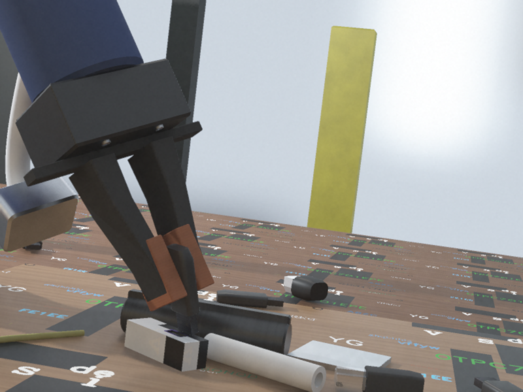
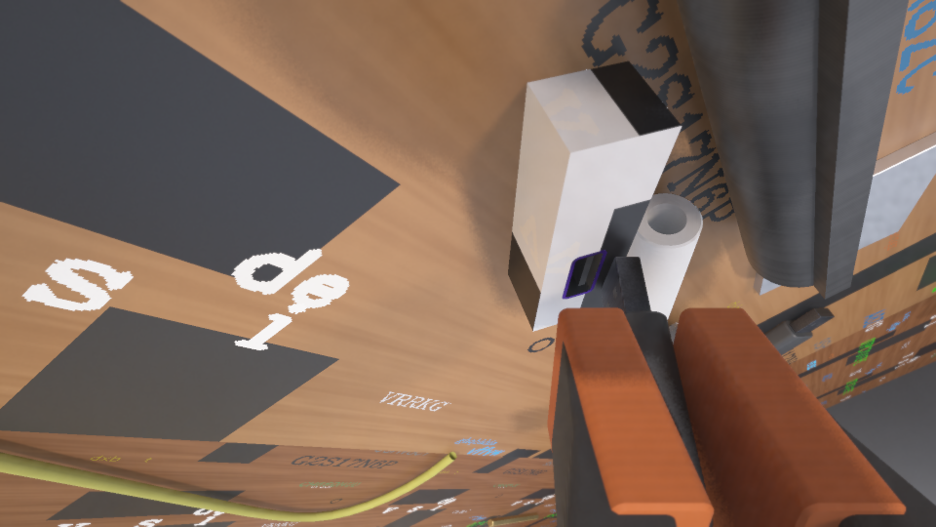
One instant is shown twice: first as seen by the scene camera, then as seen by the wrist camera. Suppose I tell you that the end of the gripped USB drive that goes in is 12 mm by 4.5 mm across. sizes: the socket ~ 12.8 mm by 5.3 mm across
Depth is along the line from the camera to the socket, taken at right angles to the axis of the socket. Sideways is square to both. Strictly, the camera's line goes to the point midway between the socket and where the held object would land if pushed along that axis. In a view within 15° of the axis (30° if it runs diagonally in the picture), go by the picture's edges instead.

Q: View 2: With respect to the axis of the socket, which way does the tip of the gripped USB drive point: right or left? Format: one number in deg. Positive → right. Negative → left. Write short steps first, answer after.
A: Tip at (619, 273)
10 mm back along its center line: (628, 322)
If it were straight, that would be at (645, 319)
The difference has a component of 16.9 px left
At about 5.85 px/mm, that's 16.9 / 5.85 = 2.9 mm
Its rear end leans asin(2.9 / 10) = 17° that way, so its tip points right
Answer: 17
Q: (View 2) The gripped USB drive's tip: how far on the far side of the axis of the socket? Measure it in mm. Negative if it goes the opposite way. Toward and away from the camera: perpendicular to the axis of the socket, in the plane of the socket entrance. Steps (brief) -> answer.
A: View 2: tip at (619, 273), socket at (583, 276)
View 1: tip at (188, 331), socket at (176, 333)
Let g be the gap along the axis, d the offset away from view 2's camera, and s the offset to the right in view 2
s ≈ 5.8 mm
In view 2 it looks 2.6 mm out along the axis: 0.9 g + 0.44 d - 0.01 s = 2.6
In view 1 it looks 6.3 mm across the axis (right is positive): 0.91 d + 0.41 s = 6.3
Solving: g = 0.8 mm, d = 4.3 mm
Answer: 4.3
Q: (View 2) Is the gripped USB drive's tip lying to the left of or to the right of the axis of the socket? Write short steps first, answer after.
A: Tip at (619, 273), socket at (583, 276)
Gap along the axis ≈ 0.9 mm
Pushed straight in, it lands at (616, 269)
Its miss has a component of 32.4 px right
Scale that way ≈ 5.54 px/mm
Offset = 32.4 / 5.54 = 5.8 mm
Answer: Right
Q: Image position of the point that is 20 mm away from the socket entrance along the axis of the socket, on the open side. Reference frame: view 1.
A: (180, 296)
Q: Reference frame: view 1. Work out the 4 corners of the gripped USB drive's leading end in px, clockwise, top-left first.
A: (177, 329), (184, 326), (198, 332), (192, 335)
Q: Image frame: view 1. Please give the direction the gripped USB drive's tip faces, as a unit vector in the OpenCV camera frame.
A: [0.09, 0.95, 0.30]
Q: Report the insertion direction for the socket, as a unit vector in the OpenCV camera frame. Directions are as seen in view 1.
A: [-0.12, 0.99, 0.07]
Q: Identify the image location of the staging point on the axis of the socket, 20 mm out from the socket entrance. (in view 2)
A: (636, 374)
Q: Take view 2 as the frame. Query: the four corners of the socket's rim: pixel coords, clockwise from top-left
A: (575, 259), (603, 252), (590, 290), (564, 297)
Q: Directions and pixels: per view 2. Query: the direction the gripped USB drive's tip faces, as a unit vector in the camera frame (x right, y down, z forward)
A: [0.00, -0.84, 0.54]
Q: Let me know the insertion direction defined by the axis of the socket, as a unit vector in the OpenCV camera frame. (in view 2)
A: [-0.31, -0.79, 0.54]
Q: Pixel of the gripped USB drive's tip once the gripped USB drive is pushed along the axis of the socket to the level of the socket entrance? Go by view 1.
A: (188, 332)
